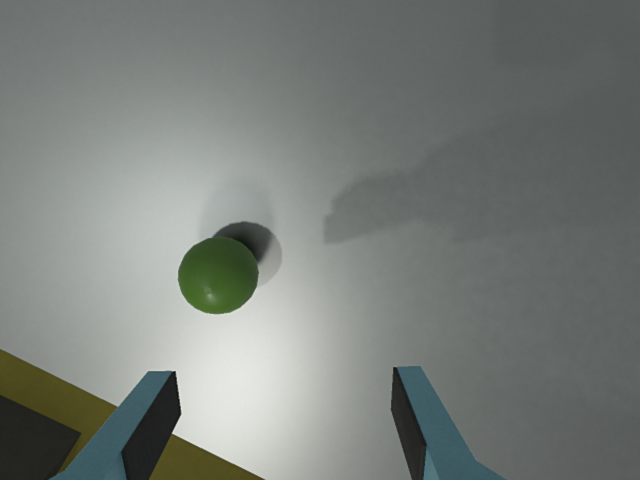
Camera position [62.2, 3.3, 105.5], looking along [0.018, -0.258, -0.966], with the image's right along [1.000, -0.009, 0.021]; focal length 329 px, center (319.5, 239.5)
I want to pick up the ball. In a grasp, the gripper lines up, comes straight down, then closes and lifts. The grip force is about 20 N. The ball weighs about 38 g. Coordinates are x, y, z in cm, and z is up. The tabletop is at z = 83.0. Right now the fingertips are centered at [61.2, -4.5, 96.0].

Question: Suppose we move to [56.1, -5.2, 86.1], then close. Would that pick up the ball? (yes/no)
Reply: yes

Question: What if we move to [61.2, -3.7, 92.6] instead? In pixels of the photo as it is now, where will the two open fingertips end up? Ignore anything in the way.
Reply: [208, 319] and [374, 317]

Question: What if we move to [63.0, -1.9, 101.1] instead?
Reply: [154, 472] and [575, 462]

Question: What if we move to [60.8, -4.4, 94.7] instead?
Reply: [182, 363] and [373, 359]

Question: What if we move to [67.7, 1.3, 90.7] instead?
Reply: [355, 196] and [512, 194]

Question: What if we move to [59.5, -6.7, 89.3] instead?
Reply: [200, 340] and [331, 338]

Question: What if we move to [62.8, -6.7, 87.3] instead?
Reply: [267, 320] and [384, 319]

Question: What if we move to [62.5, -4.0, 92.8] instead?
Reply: [238, 327] and [405, 324]

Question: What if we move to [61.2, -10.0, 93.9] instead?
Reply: [212, 464] and [374, 460]
